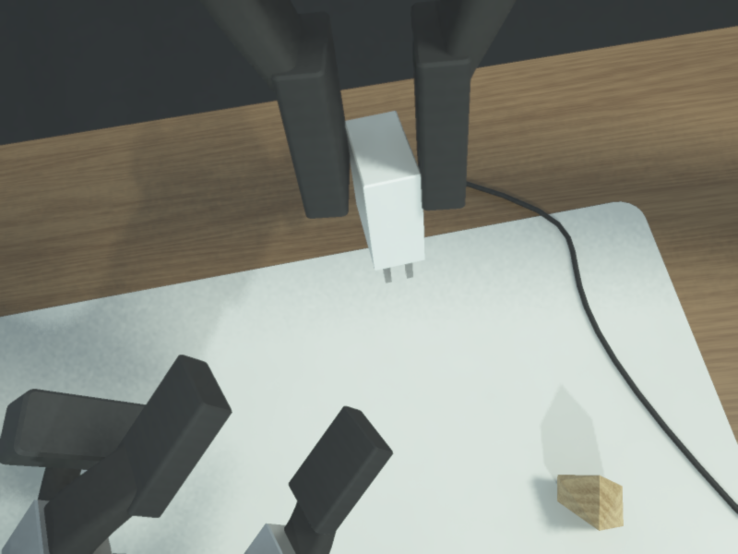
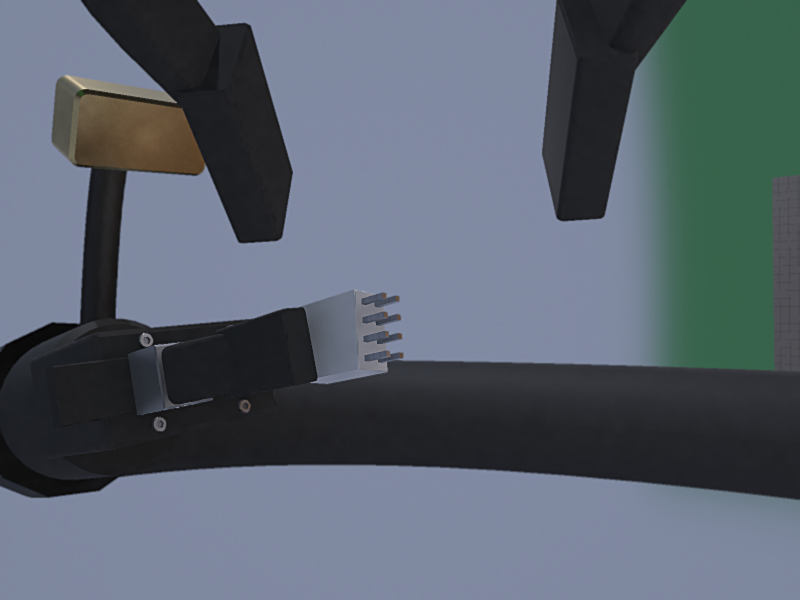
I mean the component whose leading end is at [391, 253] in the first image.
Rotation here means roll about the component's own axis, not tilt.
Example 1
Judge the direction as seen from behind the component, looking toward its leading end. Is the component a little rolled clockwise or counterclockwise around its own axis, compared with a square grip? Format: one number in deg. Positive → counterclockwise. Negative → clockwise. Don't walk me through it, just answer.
11
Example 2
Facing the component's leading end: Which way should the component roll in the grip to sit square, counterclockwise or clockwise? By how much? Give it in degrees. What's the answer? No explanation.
11 degrees counterclockwise
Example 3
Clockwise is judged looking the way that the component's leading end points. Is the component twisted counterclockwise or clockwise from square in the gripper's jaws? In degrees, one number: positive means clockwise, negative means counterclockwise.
-11
